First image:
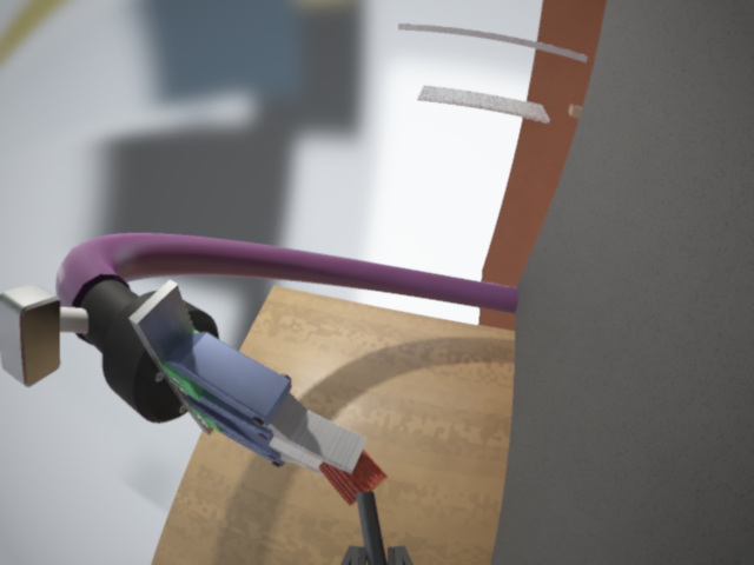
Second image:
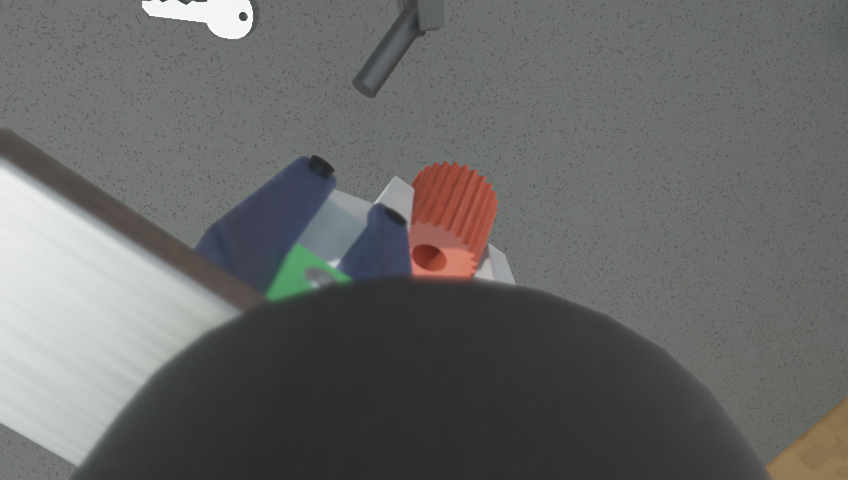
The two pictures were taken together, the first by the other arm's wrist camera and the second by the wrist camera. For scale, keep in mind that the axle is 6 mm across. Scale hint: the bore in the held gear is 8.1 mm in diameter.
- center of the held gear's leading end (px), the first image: (369, 491)
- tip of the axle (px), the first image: (364, 493)
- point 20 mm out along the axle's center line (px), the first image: (356, 438)
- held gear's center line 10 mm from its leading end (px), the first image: (354, 474)
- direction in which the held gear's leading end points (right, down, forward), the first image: [0.65, 0.58, -0.49]
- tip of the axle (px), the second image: (363, 89)
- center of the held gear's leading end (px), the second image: (454, 197)
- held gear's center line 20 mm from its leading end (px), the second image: (430, 253)
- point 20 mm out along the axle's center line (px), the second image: (312, 160)
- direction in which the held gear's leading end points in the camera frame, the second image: [0.29, -0.66, 0.69]
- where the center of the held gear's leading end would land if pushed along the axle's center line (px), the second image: (466, 178)
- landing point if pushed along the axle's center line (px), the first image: (371, 503)

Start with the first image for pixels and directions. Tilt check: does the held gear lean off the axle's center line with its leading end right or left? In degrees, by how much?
right, 31°

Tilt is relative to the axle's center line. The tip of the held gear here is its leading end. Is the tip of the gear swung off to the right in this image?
Yes.

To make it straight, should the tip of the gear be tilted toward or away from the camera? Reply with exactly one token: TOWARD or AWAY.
TOWARD

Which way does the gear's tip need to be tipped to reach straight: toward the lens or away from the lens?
Toward the lens, by 5°.

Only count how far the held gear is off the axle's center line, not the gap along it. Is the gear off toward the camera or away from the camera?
away from the camera
